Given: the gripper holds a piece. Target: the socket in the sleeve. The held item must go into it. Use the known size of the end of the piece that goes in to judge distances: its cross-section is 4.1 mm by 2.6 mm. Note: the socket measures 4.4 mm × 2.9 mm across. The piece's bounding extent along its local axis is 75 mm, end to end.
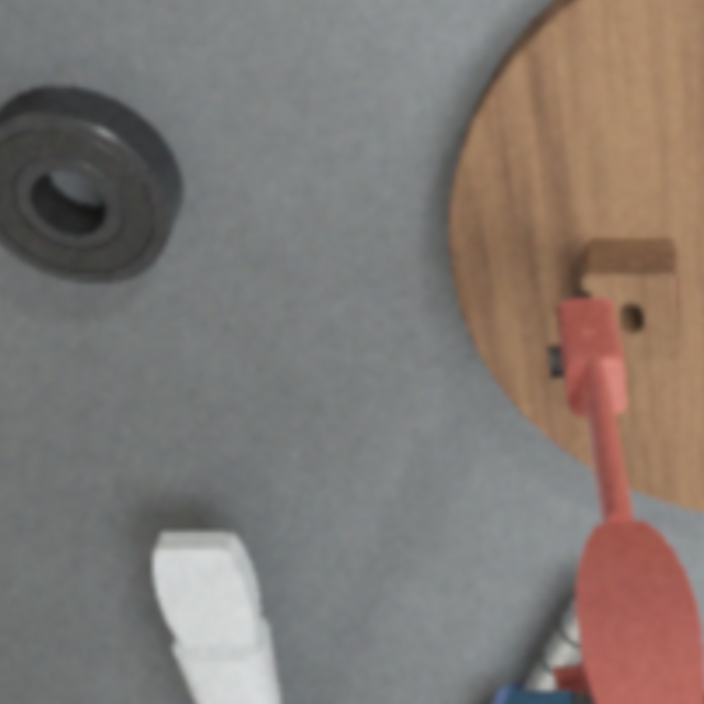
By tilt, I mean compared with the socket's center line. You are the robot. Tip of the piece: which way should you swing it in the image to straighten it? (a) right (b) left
a
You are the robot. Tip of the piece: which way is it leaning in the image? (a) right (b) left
b
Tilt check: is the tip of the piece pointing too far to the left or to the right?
left
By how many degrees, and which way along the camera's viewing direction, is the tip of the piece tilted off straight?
5° away from the camera
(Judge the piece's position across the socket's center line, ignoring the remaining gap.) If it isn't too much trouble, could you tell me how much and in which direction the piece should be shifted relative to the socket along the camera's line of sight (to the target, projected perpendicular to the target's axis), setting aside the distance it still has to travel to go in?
5.8 mm away from the camera
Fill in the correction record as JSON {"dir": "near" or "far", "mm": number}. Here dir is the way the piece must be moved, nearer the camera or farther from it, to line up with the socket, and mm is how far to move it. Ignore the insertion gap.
{"dir": "far", "mm": 5.8}
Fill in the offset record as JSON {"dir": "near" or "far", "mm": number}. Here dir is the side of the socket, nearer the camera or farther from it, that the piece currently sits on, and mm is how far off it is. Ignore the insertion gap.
{"dir": "near", "mm": 5.8}
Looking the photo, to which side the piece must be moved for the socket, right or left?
Right
